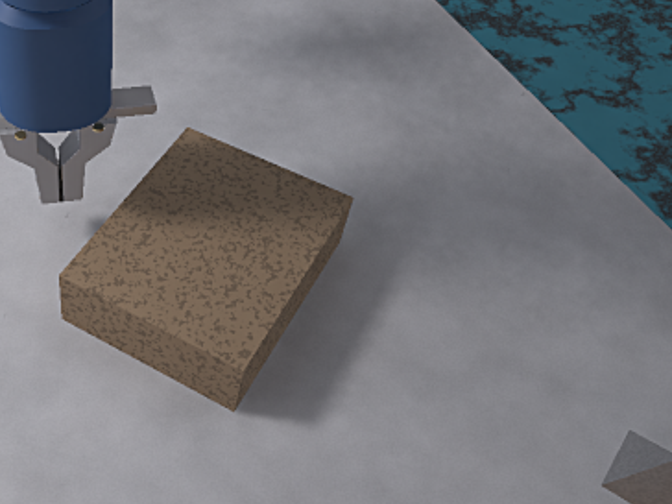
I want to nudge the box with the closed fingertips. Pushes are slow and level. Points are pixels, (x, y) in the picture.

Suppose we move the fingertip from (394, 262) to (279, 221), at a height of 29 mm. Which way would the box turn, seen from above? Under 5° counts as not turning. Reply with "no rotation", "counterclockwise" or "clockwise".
counterclockwise
